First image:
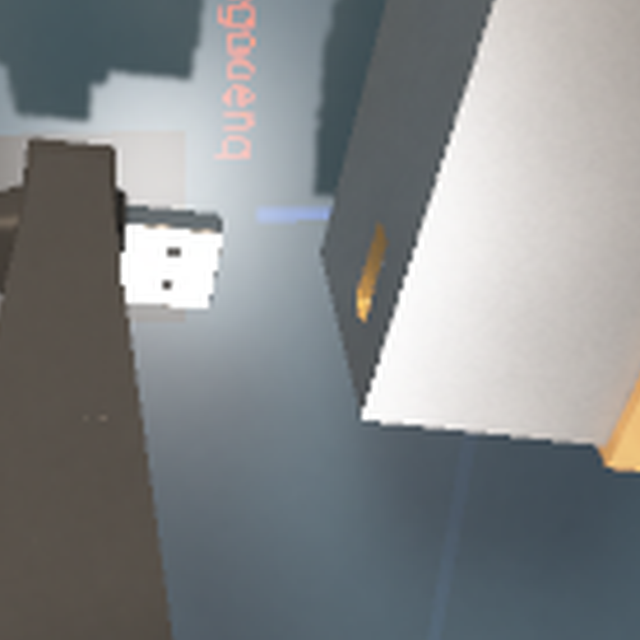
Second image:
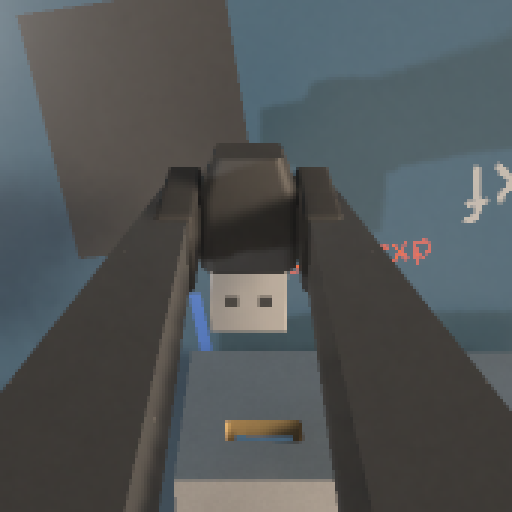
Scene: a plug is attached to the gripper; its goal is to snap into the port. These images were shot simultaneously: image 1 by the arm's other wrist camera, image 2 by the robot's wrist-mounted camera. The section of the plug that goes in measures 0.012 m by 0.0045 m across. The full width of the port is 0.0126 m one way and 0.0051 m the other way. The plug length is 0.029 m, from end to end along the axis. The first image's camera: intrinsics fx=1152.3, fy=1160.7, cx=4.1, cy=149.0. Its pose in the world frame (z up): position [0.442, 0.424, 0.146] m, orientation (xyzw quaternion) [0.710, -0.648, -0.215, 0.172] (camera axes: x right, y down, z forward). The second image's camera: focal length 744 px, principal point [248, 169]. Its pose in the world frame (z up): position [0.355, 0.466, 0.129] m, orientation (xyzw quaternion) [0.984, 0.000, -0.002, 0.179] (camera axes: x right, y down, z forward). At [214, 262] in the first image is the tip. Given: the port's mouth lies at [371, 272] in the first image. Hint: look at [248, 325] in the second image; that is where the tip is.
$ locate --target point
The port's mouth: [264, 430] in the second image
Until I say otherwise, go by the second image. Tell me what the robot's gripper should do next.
Shift the plug 2.7 mm to the right and 2.3 mm nearer to the camera. Then slide it straight in.
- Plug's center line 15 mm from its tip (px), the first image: [96, 250]
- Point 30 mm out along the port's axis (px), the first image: [127, 246]
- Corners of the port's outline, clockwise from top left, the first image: [379, 218], [387, 243], [362, 325], [355, 299]
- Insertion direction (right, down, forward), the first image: [0.99, 0.10, -0.03]
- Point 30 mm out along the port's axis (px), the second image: [266, 268]
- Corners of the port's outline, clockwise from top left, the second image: [226, 420], [301, 420], [303, 441], [225, 441]
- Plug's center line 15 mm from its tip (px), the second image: [248, 240]
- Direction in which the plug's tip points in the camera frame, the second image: [0.00, 0.94, 0.35]
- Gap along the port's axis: 18.6 mm
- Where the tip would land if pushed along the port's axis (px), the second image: [248, 421]
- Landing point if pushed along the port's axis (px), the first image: [362, 277]
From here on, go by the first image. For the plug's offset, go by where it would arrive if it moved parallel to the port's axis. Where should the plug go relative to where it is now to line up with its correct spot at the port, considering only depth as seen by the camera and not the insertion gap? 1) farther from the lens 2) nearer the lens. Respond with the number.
2
